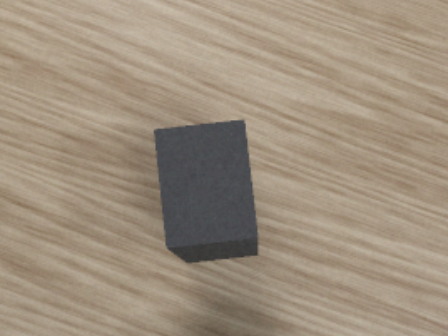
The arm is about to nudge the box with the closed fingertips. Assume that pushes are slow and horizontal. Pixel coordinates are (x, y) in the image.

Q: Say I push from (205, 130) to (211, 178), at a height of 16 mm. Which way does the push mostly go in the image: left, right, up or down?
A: down

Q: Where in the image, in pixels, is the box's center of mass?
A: (212, 200)

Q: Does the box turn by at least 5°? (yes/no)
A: no
